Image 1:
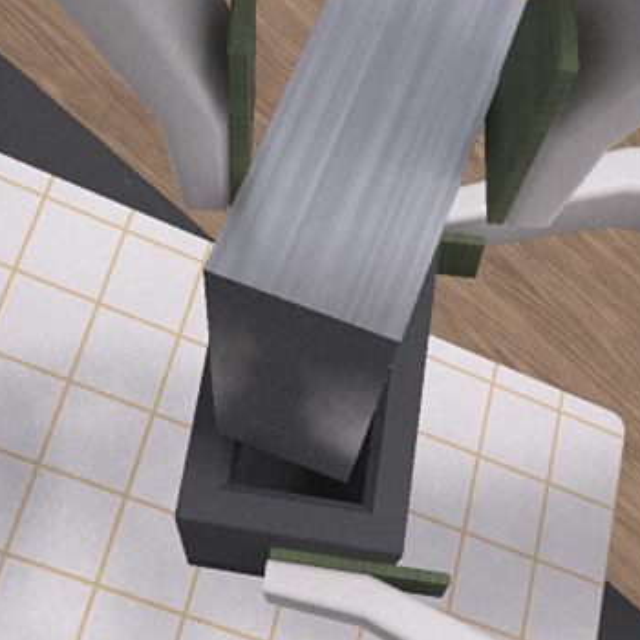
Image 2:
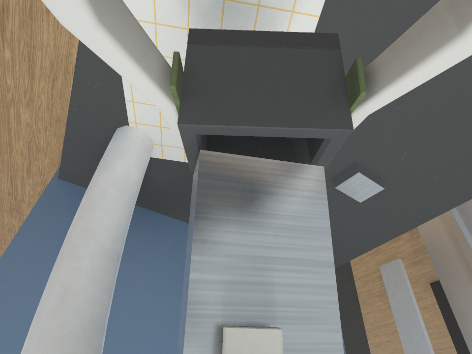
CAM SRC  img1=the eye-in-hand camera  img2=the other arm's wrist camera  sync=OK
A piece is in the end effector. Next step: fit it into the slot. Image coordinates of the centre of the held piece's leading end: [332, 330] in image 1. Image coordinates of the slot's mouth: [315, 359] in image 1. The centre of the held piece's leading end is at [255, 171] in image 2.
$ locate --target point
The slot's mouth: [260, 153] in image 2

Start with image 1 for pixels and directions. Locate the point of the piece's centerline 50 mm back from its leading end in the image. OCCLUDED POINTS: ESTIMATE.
[358, 207]

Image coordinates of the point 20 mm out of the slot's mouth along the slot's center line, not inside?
[322, 321]

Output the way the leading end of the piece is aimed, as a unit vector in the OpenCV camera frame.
[-0.01, 0.35, 0.94]

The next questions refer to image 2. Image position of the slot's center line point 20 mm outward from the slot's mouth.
[260, 193]

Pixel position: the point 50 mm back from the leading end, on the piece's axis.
[256, 289]

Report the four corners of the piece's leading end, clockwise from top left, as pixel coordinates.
[200, 149], [323, 166], [298, 187], [193, 175]

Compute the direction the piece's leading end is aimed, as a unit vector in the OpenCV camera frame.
[0.02, -0.92, 0.40]

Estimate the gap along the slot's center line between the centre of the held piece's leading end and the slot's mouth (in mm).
10.2 mm

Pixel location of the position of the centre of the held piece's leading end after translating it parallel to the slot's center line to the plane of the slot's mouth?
[255, 151]

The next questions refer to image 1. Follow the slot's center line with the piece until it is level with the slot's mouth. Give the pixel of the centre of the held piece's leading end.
[328, 349]

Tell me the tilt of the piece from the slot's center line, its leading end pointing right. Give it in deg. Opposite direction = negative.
0

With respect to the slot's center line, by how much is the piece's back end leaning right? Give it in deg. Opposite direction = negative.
0

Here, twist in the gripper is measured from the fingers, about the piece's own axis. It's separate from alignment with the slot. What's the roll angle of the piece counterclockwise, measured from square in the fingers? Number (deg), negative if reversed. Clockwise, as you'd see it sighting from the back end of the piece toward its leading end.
-19

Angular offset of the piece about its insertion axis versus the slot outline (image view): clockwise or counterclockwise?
clockwise

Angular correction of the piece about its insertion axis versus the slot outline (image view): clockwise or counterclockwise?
counterclockwise

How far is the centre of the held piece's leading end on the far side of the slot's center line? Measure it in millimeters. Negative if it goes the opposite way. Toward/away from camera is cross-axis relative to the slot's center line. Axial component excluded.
2.6

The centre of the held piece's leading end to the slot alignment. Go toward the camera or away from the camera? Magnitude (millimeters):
Toward, 2.6 mm

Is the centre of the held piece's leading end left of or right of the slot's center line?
Right
